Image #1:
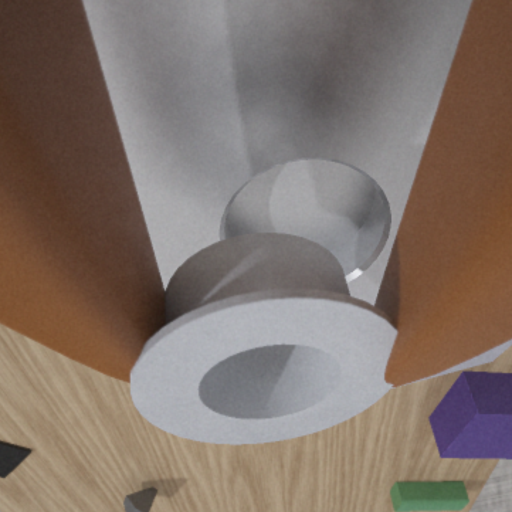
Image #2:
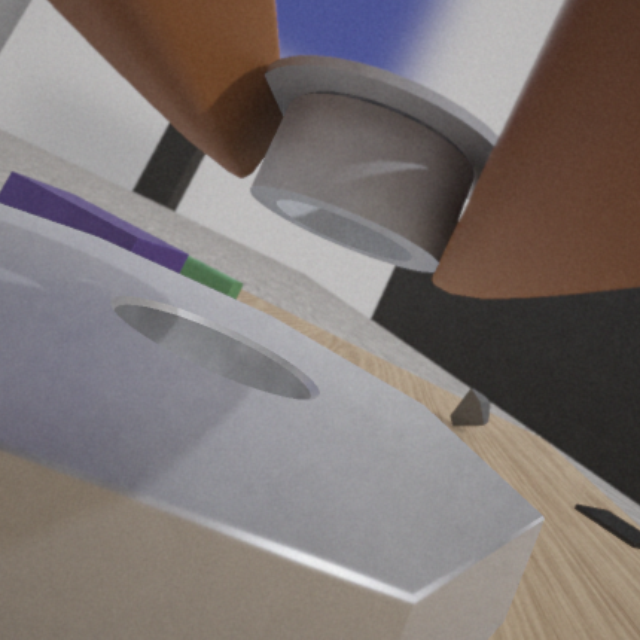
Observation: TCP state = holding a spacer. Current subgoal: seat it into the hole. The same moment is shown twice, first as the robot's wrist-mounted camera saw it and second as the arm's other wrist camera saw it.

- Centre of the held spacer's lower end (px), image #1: (256, 299)
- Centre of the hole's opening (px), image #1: (305, 235)
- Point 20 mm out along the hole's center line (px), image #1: (314, 287)
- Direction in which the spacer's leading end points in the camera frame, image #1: [-0.14, -0.82, 0.55]
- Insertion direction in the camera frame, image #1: [-0.08, -0.78, 0.63]
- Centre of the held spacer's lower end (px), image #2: (344, 231)
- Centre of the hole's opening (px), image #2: (219, 344)
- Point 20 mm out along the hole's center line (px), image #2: (263, 256)
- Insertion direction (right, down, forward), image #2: [-0.43, 0.89, -0.14]
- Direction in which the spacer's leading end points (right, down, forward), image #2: [-0.38, 0.90, -0.23]
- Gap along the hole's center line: 31.2 mm
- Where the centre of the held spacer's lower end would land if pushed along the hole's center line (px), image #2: (271, 383)
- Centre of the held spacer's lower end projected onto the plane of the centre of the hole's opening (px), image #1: (249, 211)
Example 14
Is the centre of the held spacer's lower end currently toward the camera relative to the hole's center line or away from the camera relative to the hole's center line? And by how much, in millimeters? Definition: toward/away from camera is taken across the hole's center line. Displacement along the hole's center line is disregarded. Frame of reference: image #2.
Toward, 11.7 mm
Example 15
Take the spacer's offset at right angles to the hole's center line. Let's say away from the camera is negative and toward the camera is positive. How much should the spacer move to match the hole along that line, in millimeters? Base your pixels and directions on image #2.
-11.7 mm
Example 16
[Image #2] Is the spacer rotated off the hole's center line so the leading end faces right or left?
Right
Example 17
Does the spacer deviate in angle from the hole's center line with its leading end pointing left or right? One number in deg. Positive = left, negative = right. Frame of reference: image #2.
-2.6
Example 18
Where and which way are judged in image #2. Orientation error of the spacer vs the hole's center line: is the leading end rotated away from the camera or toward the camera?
Toward
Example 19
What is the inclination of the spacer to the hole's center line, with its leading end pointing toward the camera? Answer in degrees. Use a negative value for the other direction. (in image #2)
5.8
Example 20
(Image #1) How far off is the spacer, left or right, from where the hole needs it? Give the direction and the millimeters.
13.7 mm left
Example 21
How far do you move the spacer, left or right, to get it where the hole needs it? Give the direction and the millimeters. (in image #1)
13.7 mm right
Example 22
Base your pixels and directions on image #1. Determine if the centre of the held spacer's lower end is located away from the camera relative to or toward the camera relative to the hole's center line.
Toward
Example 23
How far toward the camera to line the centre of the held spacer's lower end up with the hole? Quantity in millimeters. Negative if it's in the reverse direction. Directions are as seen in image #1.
-10.3
